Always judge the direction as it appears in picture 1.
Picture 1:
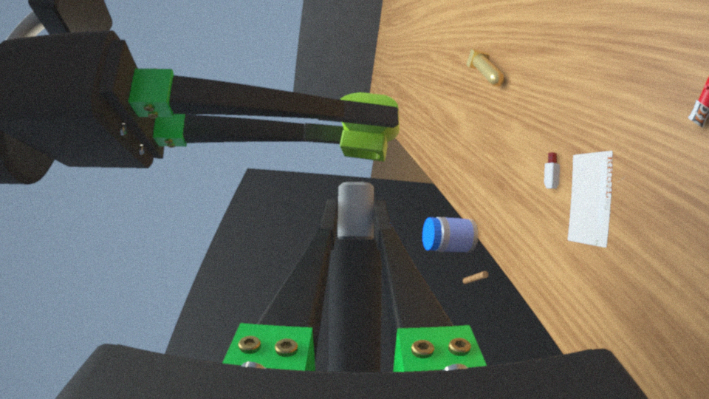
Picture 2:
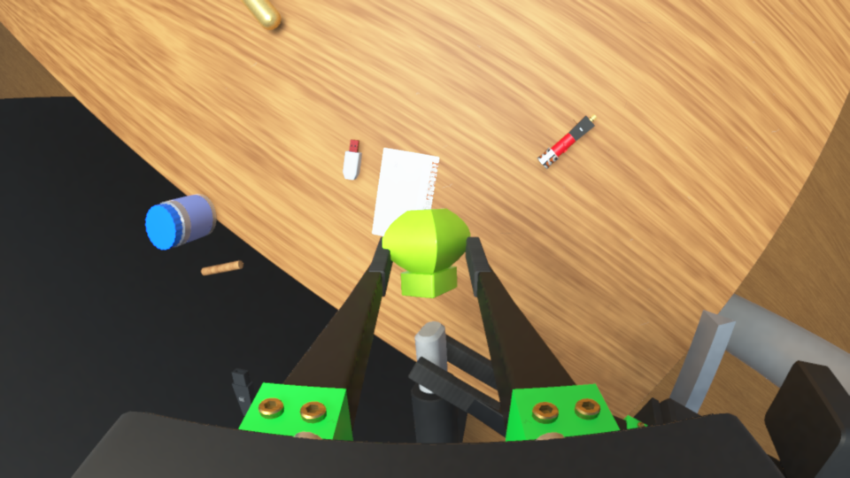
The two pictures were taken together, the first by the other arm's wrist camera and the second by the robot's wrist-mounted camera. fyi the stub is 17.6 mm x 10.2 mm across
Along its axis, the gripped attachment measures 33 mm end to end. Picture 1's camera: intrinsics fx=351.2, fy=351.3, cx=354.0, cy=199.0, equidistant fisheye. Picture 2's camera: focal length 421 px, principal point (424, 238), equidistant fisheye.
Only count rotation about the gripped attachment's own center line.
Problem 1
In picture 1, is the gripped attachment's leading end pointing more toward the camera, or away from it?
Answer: Toward

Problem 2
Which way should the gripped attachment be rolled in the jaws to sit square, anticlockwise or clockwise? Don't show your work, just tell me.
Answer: Clockwise
